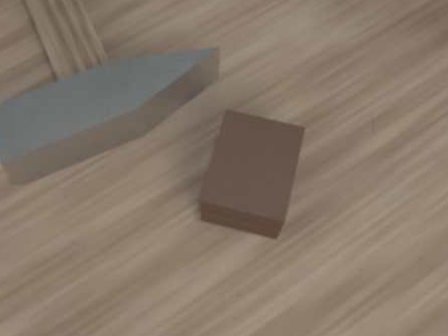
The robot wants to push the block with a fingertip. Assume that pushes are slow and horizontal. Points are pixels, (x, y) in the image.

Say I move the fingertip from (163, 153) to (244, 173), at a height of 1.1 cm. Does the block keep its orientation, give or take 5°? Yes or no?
Yes
